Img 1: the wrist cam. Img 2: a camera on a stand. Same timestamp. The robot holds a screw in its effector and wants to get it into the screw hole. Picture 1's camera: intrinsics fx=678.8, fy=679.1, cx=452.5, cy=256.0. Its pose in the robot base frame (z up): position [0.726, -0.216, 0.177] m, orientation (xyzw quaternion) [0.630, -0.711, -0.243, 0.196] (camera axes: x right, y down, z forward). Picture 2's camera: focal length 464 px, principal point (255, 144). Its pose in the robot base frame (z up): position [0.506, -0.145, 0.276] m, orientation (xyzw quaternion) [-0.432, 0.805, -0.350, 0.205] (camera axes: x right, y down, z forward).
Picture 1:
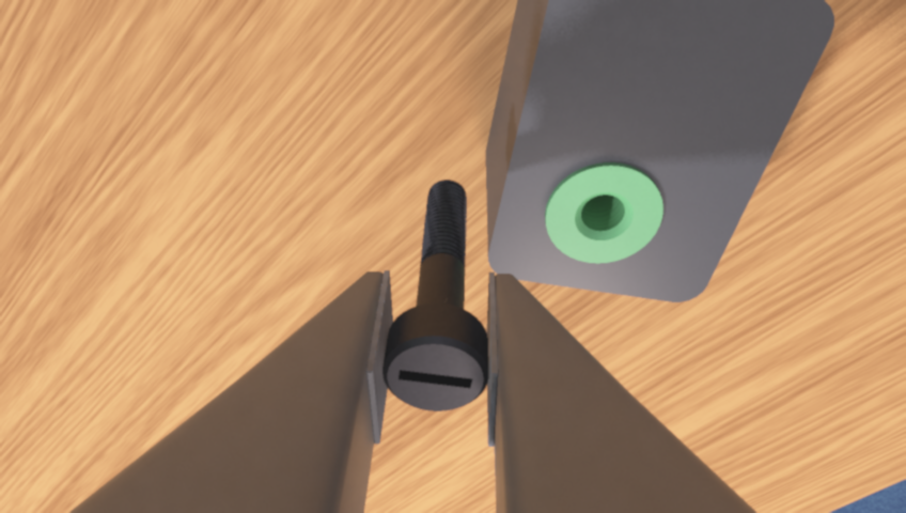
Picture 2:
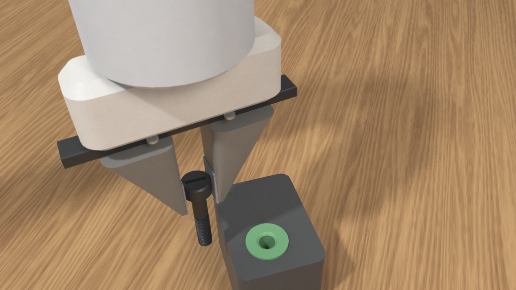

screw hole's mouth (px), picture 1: (603, 217)
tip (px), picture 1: (447, 195)
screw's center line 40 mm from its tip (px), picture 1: (438, 332)
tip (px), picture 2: (205, 240)
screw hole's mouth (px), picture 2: (267, 240)
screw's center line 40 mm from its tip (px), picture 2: (197, 193)
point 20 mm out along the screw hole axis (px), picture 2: (266, 218)
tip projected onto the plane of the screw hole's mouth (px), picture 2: (206, 249)
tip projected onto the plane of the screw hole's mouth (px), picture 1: (448, 175)
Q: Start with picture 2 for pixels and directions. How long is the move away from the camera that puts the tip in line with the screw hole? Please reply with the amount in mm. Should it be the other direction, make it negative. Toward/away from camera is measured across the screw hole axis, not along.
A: 2.0
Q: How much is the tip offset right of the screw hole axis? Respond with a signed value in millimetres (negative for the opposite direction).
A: -35.1
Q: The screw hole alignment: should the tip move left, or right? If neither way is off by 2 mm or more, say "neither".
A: right
